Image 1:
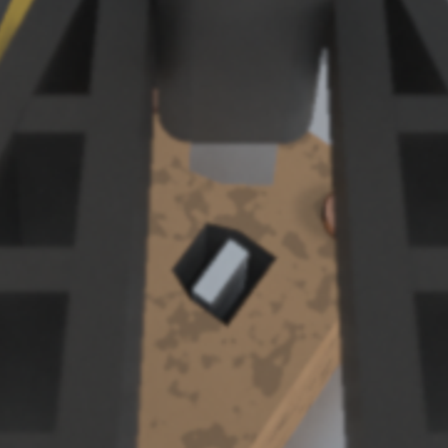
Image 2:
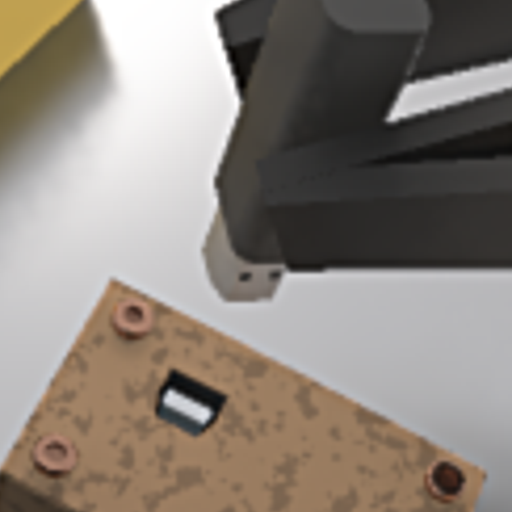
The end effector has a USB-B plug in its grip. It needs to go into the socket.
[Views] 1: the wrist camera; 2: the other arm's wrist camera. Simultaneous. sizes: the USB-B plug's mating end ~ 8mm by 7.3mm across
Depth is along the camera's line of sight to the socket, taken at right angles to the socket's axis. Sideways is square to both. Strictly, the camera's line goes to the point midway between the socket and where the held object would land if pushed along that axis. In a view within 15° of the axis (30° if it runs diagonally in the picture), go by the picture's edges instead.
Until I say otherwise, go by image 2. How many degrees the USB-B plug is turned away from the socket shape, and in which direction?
35.6° counterclockwise
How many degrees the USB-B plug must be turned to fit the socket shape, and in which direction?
35.6° clockwise
